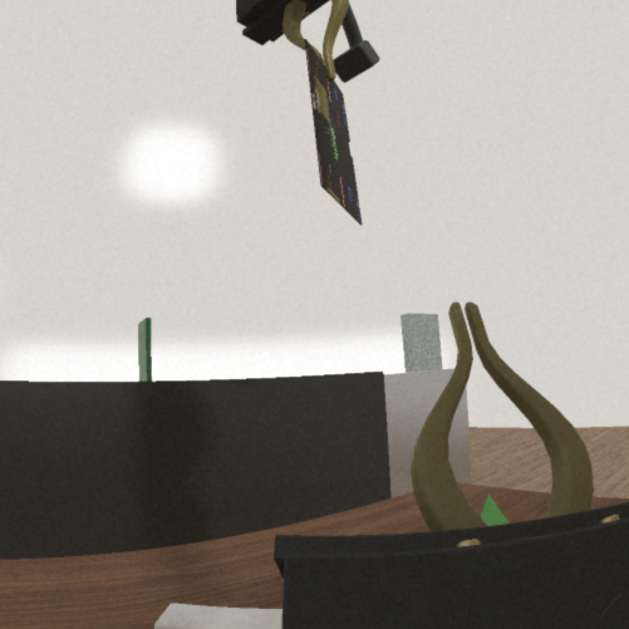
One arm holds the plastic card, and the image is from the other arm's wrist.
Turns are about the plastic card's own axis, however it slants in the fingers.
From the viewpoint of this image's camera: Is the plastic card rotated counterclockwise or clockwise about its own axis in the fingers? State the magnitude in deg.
clockwise, 19 degrees

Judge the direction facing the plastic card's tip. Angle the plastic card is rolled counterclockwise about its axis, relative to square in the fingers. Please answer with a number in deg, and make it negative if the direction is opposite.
-19

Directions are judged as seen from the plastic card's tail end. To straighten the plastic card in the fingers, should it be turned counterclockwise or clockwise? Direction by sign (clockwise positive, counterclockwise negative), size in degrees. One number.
19

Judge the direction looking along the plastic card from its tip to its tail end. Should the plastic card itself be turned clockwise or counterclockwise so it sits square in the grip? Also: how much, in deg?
counterclockwise, 19 degrees
